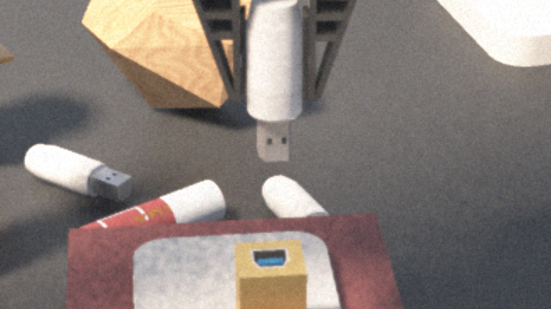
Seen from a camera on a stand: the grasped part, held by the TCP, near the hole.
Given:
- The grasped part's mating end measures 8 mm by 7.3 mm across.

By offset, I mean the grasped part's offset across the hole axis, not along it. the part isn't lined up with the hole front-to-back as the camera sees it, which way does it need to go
forward, toward the camera

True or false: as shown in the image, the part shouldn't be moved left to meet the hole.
False

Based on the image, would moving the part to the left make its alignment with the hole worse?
No

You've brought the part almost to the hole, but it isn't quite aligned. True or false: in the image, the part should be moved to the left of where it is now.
True
